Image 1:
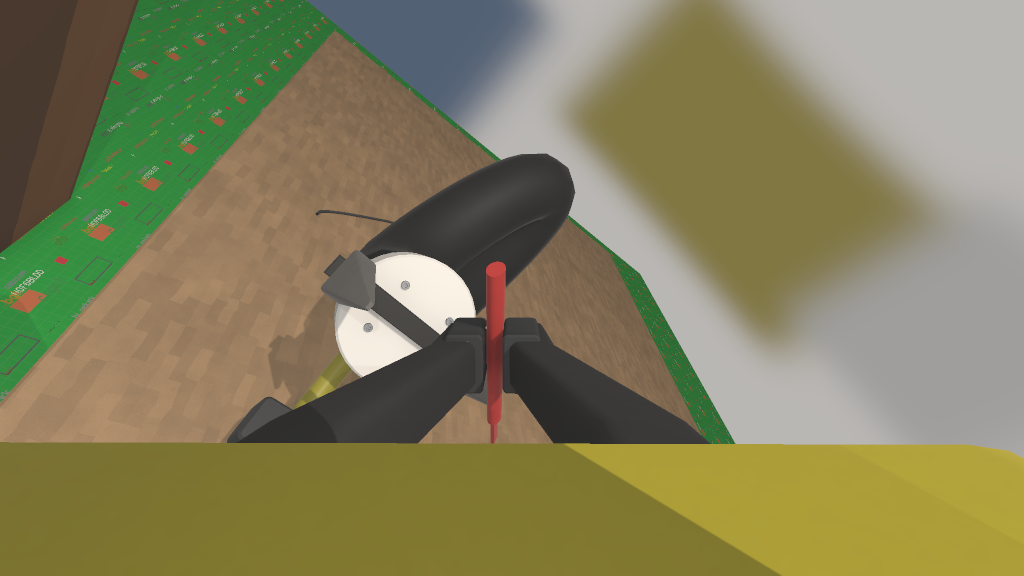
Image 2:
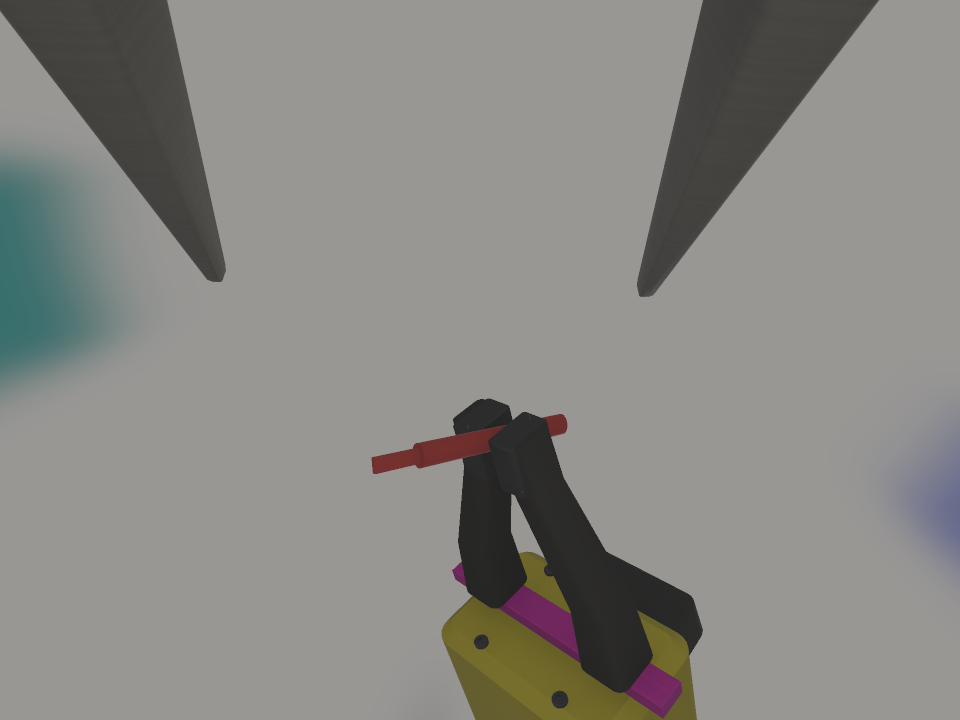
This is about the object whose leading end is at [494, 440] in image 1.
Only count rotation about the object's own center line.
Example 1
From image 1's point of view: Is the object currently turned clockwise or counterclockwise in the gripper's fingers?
Clockwise
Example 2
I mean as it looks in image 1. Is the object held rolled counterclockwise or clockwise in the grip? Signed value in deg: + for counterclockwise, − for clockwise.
-16
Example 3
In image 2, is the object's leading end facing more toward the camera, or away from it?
Toward
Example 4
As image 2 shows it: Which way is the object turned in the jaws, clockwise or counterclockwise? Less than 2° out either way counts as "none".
Counterclockwise
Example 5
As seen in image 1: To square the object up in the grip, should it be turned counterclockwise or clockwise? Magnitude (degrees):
Counterclockwise, 16°
